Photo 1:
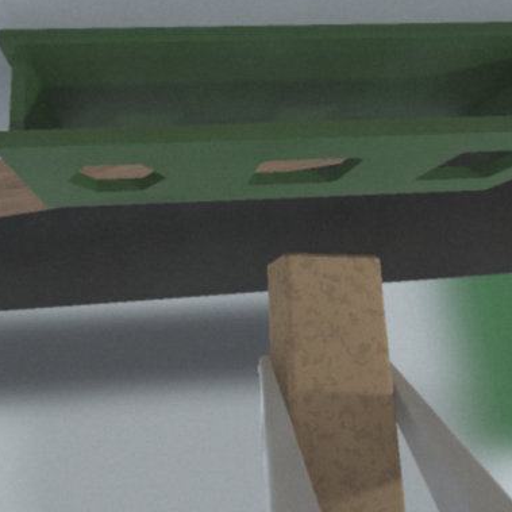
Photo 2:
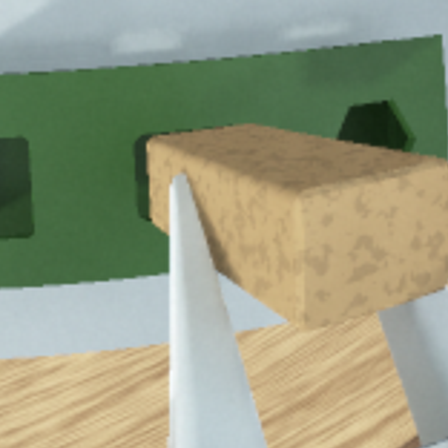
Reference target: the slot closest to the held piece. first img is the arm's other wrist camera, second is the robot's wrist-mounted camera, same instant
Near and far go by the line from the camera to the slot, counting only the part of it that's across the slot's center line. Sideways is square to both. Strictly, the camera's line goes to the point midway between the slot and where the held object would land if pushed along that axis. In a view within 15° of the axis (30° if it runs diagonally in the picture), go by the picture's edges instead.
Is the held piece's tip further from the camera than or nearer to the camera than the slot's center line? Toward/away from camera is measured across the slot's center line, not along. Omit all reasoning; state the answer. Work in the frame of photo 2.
nearer

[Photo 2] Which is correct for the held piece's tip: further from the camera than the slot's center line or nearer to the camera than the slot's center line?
nearer

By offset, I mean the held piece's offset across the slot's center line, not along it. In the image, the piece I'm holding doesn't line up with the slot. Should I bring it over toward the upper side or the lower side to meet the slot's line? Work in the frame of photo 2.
lower

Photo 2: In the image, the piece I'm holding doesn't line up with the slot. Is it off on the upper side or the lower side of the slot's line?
upper

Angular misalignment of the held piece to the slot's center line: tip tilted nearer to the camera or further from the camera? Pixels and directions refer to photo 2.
nearer

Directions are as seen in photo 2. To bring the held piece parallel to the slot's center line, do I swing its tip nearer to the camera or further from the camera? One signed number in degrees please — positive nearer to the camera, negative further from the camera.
-5
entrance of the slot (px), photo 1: (301, 172)
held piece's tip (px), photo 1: (319, 259)
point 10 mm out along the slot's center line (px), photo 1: (306, 210)
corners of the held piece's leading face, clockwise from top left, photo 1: (269, 263), (285, 252), (377, 255), (349, 265)
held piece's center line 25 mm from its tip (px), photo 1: (326, 364)
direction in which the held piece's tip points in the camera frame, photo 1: [0.03, -0.96, 0.29]
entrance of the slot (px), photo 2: (190, 173)
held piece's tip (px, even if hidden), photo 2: (205, 174)
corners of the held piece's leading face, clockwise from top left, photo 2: (149, 140), (253, 126), (257, 205), (154, 222)
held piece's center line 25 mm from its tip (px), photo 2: (258, 196)
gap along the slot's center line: 22 mm
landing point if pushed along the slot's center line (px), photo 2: (177, 160)
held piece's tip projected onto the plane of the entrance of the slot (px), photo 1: (308, 176)

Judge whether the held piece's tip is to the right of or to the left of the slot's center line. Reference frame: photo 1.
right

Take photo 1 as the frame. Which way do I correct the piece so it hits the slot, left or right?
left

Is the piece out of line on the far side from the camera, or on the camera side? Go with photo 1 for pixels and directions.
On the far side from the camera, 4 mm.

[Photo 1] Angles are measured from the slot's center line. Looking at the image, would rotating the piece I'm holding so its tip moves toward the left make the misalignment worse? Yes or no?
No

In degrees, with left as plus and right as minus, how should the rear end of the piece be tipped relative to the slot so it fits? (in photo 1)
-4°
